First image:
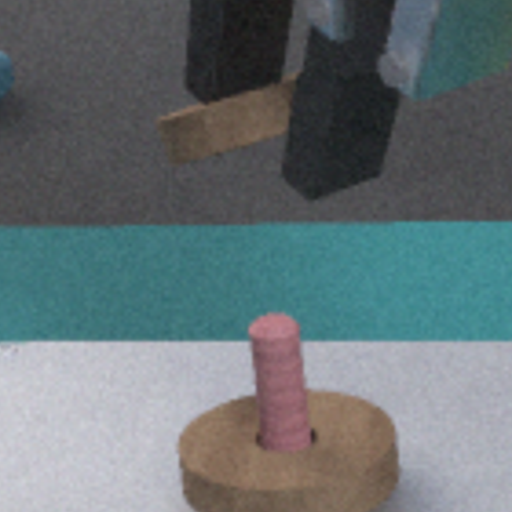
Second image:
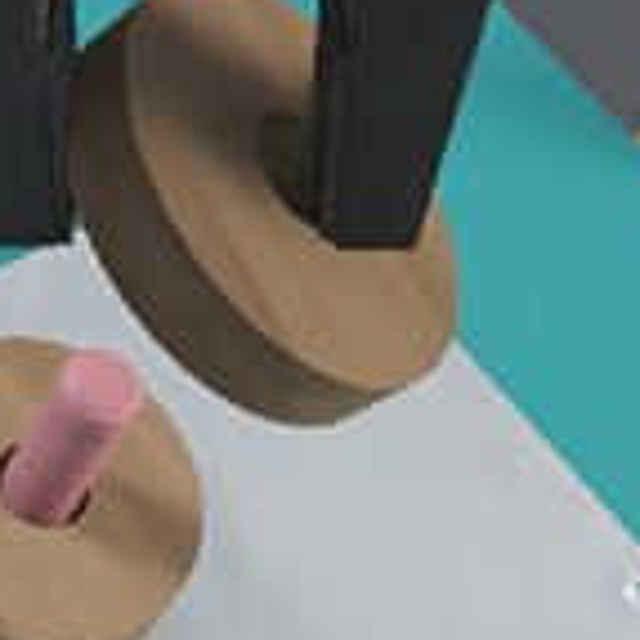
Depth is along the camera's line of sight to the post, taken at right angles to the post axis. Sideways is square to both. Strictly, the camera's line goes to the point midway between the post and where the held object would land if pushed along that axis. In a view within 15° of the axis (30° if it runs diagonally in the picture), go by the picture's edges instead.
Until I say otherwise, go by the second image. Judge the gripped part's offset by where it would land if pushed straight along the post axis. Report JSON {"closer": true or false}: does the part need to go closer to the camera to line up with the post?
{"closer": false}

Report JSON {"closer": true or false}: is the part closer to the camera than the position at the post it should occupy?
{"closer": true}

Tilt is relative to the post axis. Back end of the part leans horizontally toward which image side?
Right

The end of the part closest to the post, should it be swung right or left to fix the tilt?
It should be swung right.
